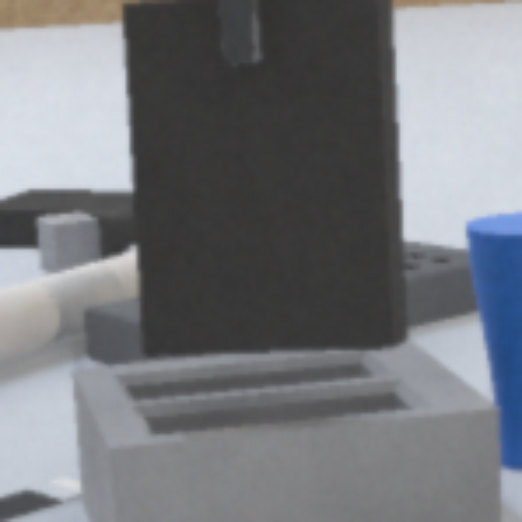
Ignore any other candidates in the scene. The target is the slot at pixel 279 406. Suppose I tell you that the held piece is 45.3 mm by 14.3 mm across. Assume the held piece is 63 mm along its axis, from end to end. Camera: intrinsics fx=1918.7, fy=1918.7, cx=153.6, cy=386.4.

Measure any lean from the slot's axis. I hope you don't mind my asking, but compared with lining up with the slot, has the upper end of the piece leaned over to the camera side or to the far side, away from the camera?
Far side

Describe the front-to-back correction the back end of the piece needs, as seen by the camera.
Leaning toward the camera

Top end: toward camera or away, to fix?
toward

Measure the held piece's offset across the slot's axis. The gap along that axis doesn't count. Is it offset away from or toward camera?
Toward

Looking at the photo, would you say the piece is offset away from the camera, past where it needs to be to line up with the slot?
No

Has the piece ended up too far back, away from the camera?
No
